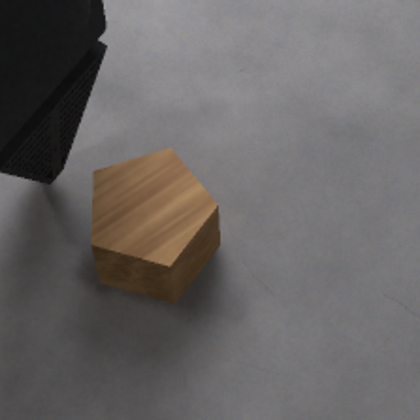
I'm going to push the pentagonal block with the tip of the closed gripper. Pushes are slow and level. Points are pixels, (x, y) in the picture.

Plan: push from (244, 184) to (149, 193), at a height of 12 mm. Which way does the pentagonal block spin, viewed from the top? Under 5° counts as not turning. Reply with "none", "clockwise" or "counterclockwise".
counterclockwise
